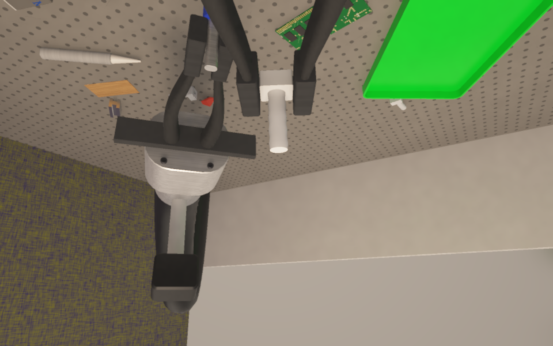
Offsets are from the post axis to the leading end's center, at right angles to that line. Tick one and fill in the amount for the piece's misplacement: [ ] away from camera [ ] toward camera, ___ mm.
Away from camera, 4.1 mm
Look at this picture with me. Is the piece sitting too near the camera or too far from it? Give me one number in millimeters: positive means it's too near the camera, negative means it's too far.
-4.1 mm
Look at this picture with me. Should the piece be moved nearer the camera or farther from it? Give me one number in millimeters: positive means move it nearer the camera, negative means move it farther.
+4.1 mm
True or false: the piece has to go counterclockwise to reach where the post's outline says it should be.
False.
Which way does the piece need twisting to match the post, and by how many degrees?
Clockwise, 20°
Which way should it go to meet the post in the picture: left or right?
Left
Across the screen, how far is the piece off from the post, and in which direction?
31.1 mm to the right
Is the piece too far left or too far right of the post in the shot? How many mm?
Right, 31.1 mm
